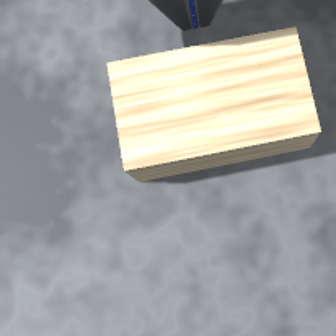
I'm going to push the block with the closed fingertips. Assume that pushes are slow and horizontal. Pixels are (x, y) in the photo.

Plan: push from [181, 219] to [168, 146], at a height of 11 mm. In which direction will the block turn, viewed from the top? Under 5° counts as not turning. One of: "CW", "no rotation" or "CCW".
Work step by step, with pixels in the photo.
In the photo, it goes mostly up.
The center of mass is at [214, 107].
The push's line passes left of the center of mass.
Pushing up, left of the center of mass, turns it clockwise.
Answer: CW
